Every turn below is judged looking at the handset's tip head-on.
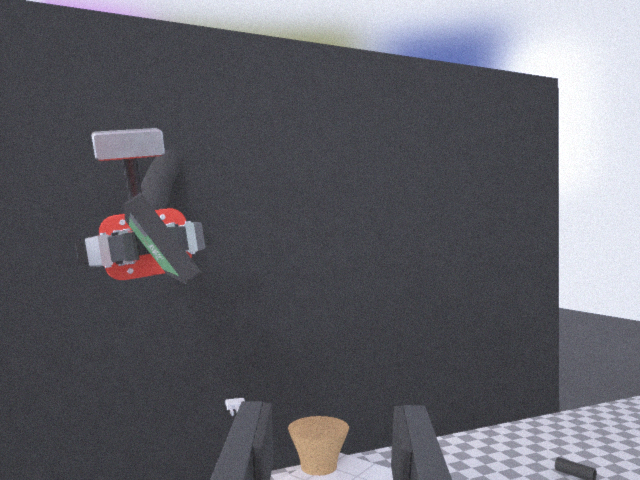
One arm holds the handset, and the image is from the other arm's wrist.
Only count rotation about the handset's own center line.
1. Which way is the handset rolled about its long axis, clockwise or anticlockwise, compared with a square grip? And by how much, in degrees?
Anticlockwise, 27 deg
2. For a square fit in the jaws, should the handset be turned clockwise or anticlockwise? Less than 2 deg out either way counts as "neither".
Clockwise
